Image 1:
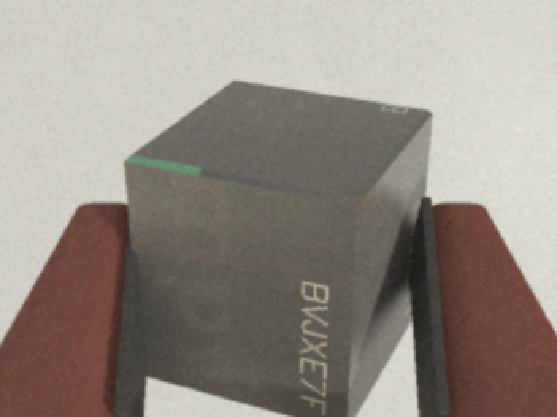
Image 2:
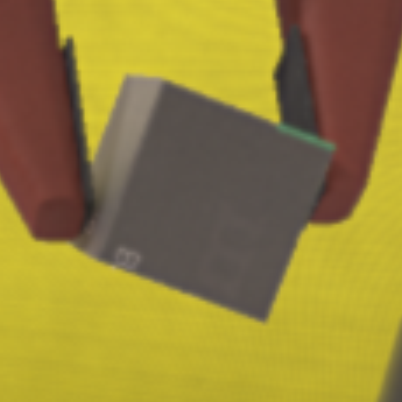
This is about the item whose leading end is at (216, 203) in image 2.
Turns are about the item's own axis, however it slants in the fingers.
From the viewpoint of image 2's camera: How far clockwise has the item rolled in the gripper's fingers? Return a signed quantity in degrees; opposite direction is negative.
24
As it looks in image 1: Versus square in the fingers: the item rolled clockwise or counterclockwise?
Clockwise
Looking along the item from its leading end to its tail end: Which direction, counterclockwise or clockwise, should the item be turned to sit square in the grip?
Counterclockwise
